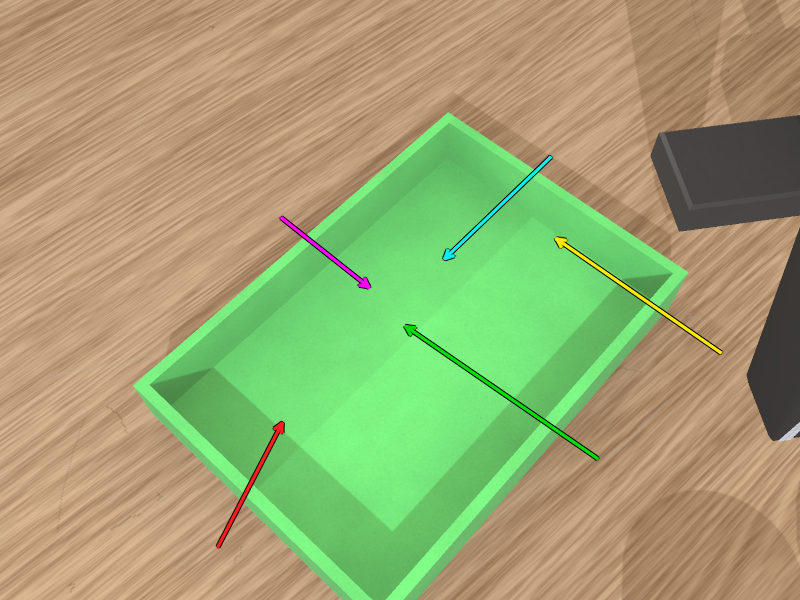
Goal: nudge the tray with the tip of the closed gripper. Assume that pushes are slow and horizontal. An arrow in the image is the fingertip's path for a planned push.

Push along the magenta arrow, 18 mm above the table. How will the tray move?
It slides along with almost no turn.
